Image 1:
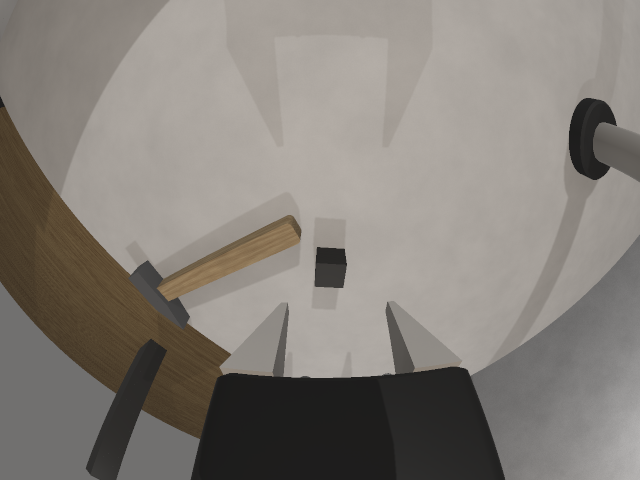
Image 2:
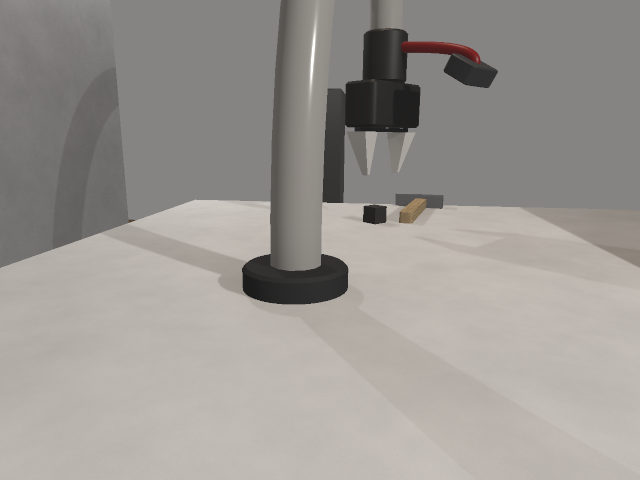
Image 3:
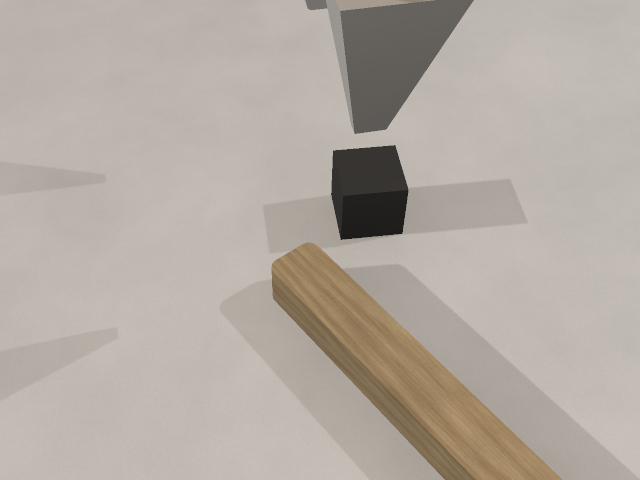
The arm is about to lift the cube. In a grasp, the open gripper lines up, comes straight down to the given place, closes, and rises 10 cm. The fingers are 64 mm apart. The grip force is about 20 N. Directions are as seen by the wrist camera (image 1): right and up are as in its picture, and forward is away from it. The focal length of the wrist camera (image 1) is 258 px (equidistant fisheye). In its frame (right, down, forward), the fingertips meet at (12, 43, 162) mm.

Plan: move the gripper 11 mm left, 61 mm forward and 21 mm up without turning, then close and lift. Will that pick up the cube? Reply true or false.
true

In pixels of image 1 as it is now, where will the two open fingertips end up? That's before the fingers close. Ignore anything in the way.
(284, 265) and (357, 265)

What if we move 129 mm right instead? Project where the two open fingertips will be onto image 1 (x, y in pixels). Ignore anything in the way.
(469, 299) and (528, 292)

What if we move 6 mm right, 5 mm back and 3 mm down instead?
(297, 313) and (397, 311)

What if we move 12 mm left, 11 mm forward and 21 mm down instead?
(273, 330) and (364, 331)

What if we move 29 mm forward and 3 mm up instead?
(292, 294) and (377, 293)

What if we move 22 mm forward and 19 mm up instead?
(291, 274) and (379, 273)

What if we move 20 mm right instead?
(319, 307) and (414, 304)

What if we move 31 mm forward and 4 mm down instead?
(293, 301) and (376, 300)
